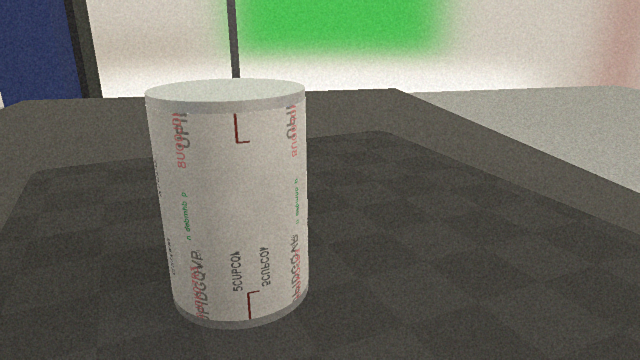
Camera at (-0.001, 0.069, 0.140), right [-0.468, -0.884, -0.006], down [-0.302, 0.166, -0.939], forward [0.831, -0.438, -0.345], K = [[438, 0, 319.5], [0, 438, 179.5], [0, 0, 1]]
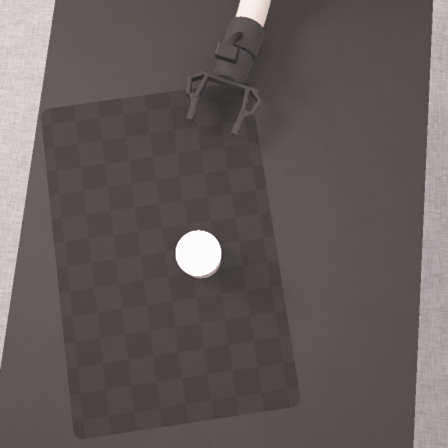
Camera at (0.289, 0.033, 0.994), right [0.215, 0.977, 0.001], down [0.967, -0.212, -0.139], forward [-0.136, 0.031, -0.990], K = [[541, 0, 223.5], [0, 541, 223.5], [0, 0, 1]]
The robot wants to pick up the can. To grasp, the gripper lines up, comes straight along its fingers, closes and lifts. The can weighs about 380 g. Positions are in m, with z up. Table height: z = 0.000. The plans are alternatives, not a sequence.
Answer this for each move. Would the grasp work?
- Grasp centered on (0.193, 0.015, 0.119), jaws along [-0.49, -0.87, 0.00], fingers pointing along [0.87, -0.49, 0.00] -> No
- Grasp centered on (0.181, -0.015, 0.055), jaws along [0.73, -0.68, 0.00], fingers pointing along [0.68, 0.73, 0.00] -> No
